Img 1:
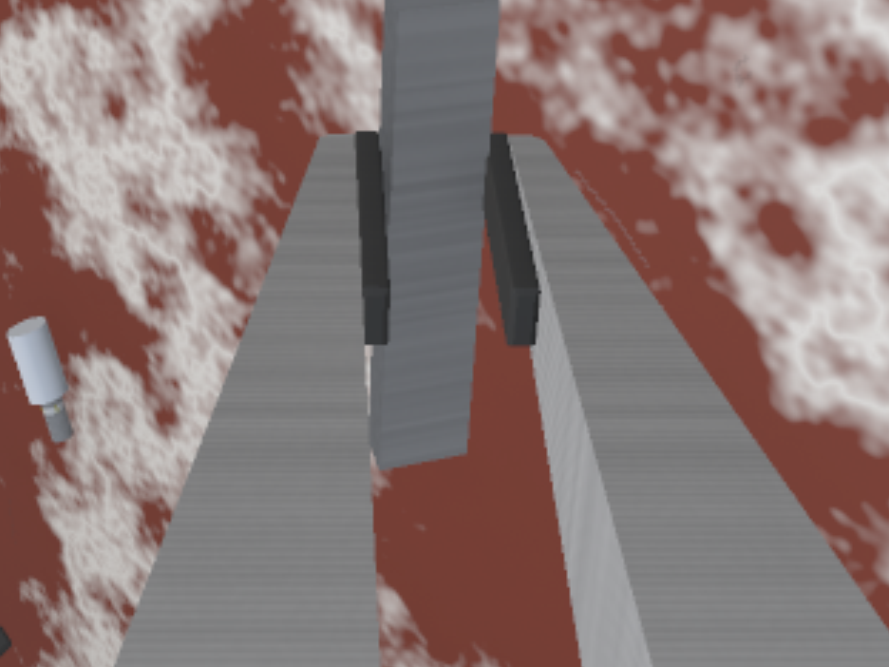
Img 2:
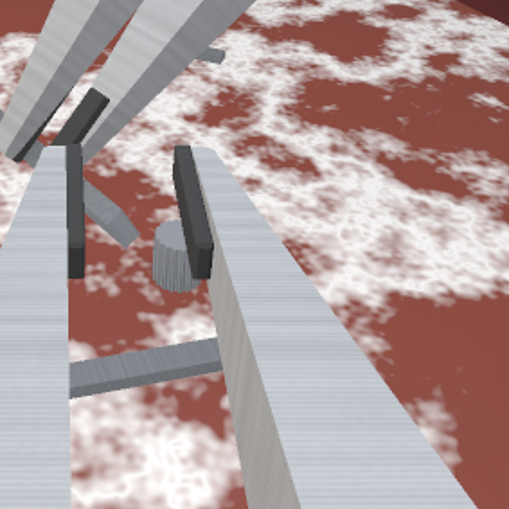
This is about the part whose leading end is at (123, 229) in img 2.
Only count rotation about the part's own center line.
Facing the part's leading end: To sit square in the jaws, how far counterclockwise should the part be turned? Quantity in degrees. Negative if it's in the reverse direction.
14
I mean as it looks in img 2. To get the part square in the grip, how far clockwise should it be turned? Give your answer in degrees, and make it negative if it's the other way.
-14
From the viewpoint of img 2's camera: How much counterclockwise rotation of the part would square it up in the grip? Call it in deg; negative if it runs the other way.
14
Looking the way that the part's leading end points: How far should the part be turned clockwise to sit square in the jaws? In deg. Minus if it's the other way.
14
